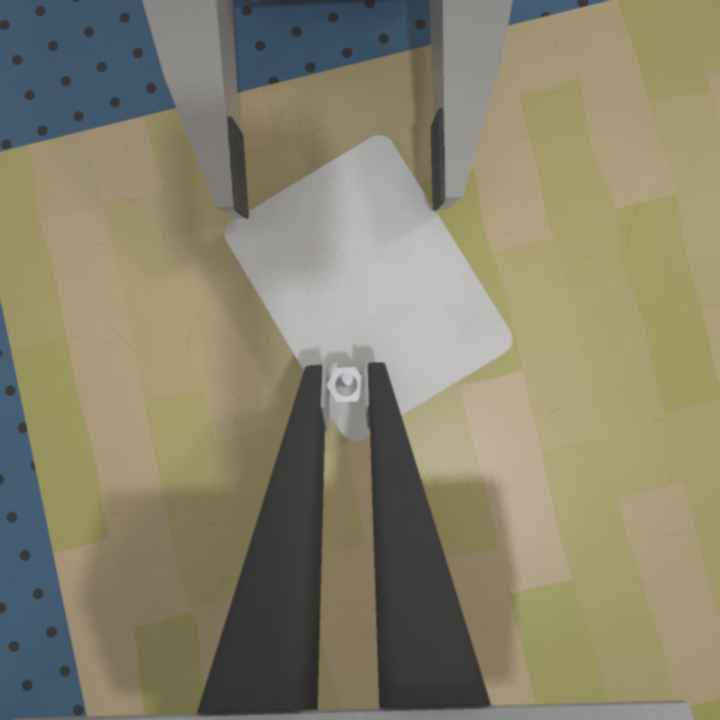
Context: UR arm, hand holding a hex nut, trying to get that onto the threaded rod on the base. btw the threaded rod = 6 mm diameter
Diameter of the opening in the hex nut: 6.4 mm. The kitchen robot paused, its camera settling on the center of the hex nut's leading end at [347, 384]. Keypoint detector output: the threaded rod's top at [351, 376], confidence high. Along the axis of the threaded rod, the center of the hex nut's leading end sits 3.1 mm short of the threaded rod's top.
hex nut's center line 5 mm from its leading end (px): [346, 384]
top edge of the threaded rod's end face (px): [351, 366]
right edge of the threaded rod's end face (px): [360, 376]
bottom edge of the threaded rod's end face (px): [351, 386]
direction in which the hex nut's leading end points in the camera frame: [0.02, 0.04, 1.00]
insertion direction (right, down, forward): [0.02, 0.04, 1.00]
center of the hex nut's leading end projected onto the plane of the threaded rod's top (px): [347, 384]
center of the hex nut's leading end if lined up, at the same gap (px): [350, 376]
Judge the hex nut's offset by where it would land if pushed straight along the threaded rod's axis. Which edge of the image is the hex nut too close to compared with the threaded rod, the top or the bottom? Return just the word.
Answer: bottom
